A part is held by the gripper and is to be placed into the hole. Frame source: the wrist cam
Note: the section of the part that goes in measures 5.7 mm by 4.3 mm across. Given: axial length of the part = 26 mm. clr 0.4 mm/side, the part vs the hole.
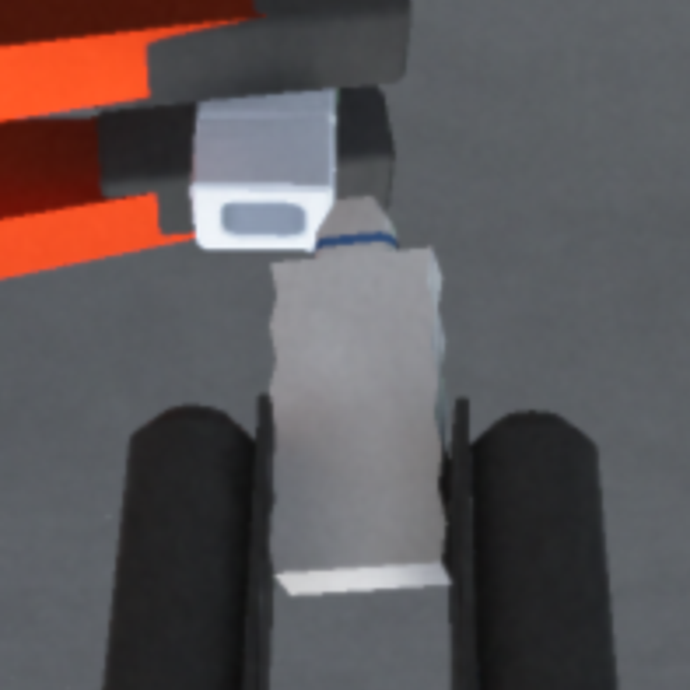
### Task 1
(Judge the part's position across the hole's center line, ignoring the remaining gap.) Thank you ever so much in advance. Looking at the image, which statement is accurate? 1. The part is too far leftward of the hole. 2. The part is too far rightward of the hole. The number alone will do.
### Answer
2

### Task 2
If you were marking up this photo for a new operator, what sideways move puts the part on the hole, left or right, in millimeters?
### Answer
Left, 6.8 mm

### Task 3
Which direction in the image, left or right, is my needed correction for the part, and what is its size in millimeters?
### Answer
Left, 6.8 mm

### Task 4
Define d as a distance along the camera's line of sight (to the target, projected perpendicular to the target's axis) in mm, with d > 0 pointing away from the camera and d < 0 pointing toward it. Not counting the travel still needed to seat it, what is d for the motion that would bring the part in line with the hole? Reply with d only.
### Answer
5.5

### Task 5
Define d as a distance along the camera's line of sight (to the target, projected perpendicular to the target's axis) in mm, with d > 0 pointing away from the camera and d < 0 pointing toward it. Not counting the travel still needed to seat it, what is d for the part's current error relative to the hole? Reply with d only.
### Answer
-5.5

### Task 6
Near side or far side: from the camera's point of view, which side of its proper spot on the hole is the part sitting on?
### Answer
Near side

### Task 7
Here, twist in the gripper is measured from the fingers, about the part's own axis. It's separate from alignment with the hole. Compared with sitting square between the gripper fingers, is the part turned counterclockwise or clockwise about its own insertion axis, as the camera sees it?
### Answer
Counterclockwise

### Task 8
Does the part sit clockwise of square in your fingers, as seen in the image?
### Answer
No

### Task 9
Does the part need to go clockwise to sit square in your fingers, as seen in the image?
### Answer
Yes

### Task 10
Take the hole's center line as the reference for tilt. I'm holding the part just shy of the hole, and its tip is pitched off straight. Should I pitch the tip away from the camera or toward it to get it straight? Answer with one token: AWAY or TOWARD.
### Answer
AWAY

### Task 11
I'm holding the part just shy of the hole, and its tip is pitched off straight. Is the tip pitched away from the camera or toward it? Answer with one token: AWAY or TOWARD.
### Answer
TOWARD

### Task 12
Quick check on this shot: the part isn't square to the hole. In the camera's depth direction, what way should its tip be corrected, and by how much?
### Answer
Away from the camera, 3.9°

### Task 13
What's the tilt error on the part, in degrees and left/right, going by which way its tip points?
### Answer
2.1° left

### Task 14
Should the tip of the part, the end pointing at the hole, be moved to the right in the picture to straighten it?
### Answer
Yes

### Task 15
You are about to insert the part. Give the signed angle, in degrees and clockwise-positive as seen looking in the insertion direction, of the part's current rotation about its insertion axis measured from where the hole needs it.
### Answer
-10.5°

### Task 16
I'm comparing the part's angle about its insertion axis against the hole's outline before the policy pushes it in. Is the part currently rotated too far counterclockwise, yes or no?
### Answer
Yes.

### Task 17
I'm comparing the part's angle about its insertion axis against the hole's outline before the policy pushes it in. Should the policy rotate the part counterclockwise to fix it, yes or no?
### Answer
No.
